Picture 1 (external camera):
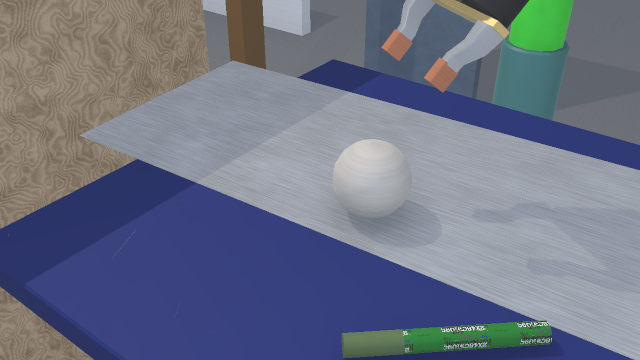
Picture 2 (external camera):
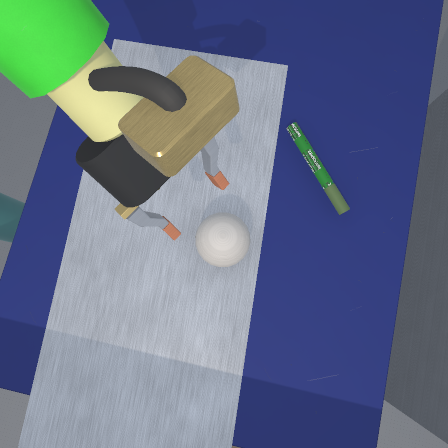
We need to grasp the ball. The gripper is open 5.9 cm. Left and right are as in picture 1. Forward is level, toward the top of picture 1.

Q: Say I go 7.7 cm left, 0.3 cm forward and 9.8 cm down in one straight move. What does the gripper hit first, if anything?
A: The ball
